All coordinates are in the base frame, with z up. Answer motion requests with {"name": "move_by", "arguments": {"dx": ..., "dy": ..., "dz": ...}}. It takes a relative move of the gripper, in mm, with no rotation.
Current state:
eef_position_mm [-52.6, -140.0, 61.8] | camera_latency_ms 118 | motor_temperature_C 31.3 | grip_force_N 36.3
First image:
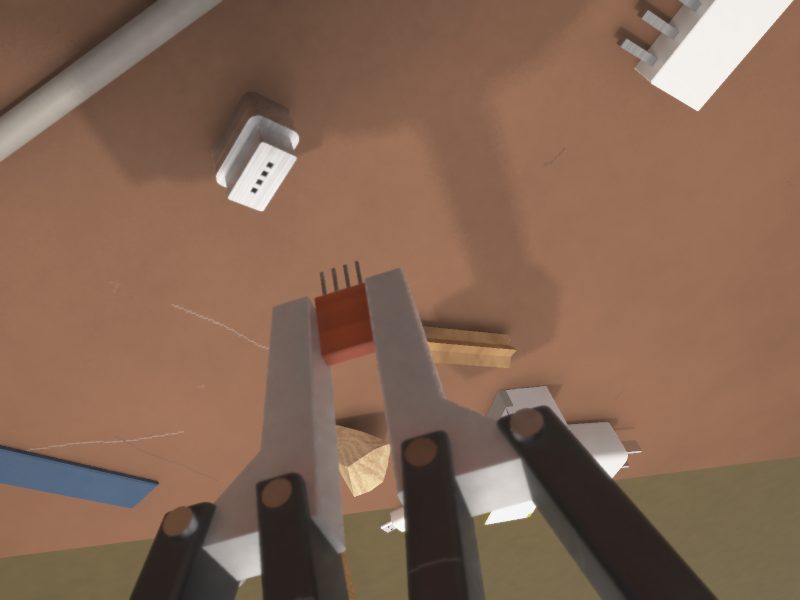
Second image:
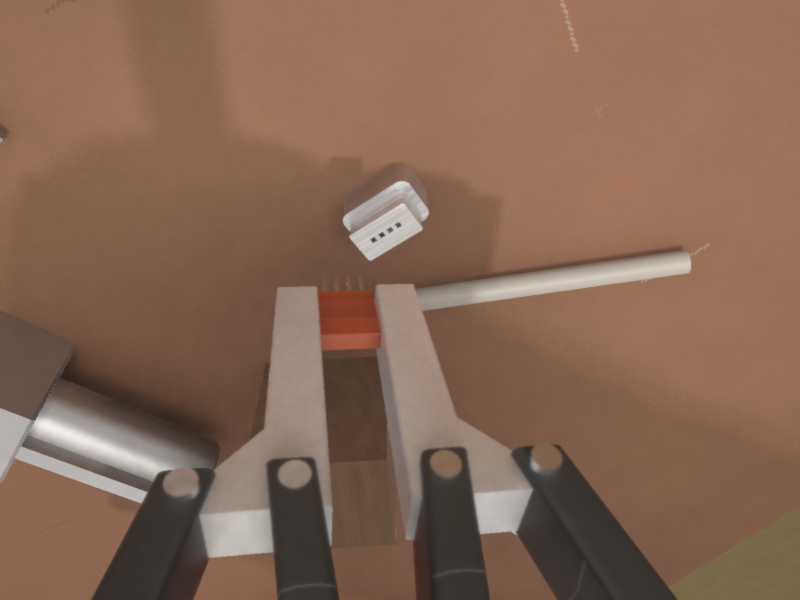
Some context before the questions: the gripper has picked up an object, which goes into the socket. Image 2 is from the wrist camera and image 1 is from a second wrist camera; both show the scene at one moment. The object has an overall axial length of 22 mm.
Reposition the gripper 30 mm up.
{"name": "move_by", "arguments": {"dx": 0.0, "dy": 0.0, "dz": 30.0}}
